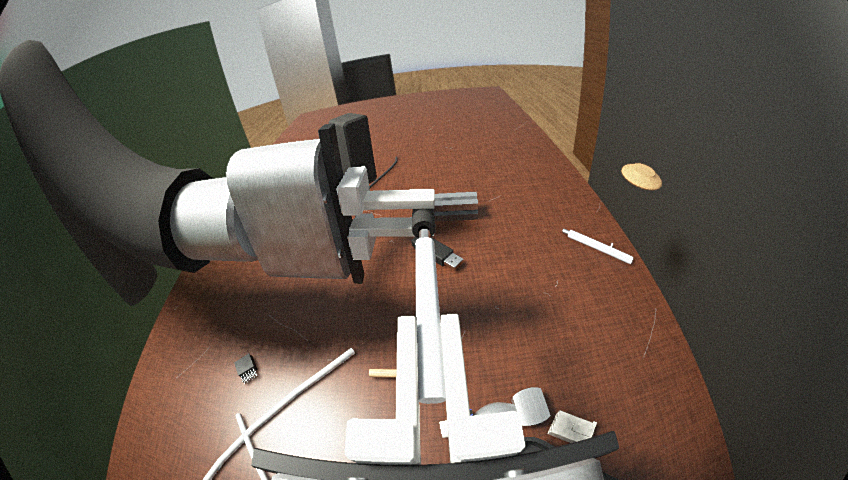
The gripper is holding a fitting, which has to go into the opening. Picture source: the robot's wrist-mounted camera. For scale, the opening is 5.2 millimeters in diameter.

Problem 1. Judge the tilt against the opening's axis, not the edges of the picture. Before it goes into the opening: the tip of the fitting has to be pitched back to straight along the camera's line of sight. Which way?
Away from the lens
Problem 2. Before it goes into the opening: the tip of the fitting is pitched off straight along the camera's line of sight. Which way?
Toward the lens
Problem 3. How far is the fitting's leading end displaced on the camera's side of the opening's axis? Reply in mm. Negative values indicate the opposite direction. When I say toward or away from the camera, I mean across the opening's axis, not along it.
5
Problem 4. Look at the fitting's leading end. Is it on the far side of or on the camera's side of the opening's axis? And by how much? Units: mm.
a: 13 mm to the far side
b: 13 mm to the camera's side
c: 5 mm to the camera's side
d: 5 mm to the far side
c
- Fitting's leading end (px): [424, 232]
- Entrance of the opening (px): [423, 230]
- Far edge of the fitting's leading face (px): [424, 237]
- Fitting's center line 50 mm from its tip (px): [429, 332]
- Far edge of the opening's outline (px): [423, 234]
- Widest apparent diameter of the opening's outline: 11 px
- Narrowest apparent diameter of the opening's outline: 9 px
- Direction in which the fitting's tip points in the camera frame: [-0.04, -0.65, 0.76]
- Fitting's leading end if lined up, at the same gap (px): [423, 242]
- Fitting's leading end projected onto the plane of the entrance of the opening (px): [424, 221]
